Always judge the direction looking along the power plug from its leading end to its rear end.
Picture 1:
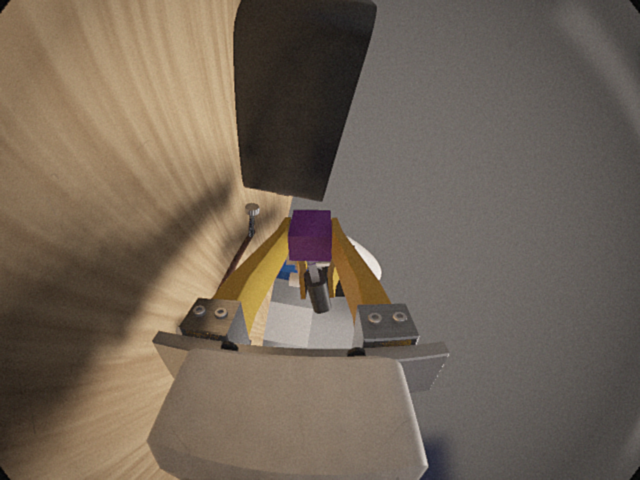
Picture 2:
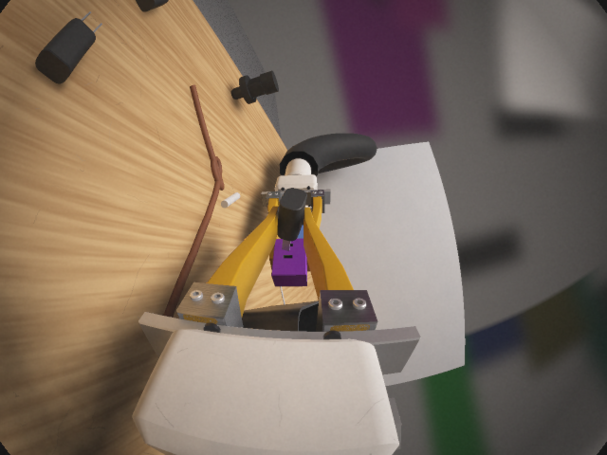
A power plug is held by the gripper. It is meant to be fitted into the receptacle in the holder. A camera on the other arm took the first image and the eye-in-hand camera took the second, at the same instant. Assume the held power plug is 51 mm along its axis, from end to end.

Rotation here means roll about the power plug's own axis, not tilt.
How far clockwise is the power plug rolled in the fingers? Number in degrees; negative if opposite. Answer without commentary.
-14
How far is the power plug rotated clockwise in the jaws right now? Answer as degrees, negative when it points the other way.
-14
